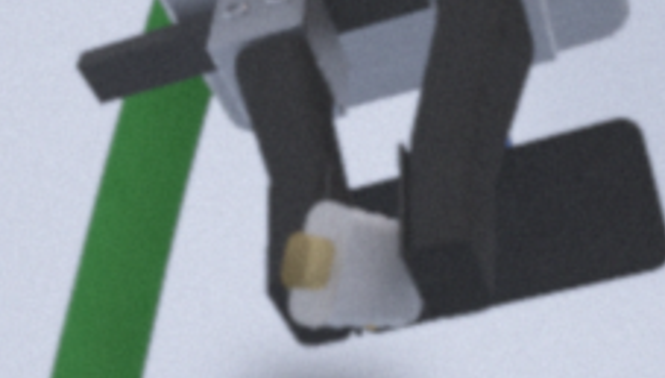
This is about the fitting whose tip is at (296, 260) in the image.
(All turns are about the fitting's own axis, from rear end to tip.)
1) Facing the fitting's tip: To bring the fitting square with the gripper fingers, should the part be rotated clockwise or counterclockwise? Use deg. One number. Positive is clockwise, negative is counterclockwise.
-25
